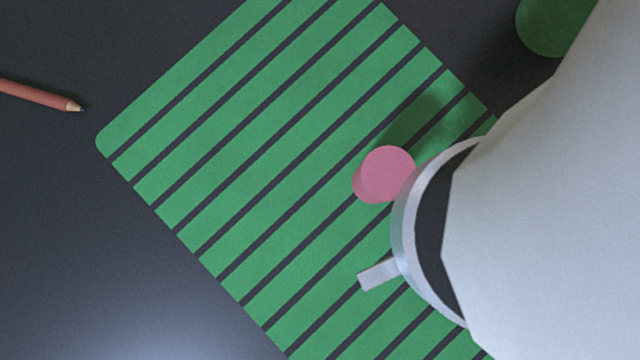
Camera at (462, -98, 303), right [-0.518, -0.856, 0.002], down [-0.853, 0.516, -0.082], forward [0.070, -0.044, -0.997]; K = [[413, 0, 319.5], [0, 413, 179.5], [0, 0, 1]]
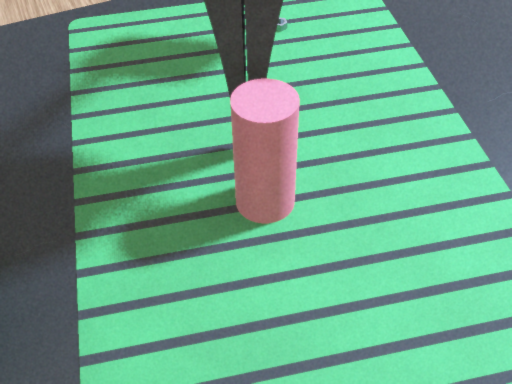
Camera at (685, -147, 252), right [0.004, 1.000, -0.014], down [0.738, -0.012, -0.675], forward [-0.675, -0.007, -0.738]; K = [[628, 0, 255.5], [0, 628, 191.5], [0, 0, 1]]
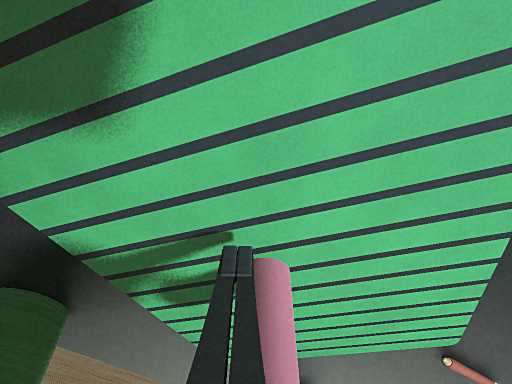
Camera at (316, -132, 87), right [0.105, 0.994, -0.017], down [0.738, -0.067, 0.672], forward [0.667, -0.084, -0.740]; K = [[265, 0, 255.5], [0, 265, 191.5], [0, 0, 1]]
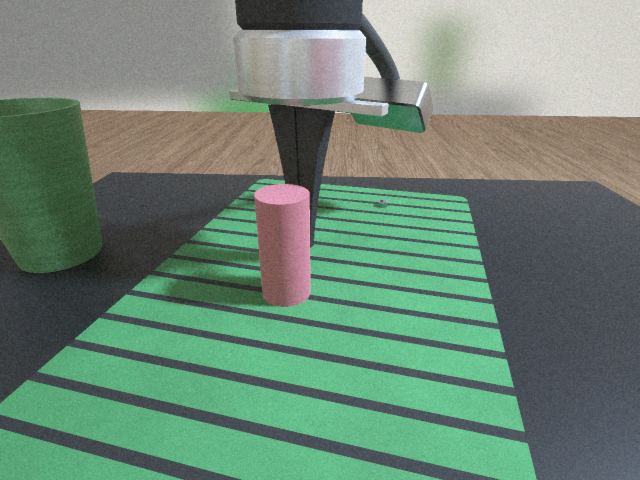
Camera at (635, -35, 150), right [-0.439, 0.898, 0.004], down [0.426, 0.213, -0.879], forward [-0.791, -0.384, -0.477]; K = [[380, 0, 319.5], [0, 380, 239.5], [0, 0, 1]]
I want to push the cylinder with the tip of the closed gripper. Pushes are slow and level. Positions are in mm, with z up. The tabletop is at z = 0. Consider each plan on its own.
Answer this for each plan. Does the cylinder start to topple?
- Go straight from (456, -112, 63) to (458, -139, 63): Yes
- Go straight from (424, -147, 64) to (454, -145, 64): Yes
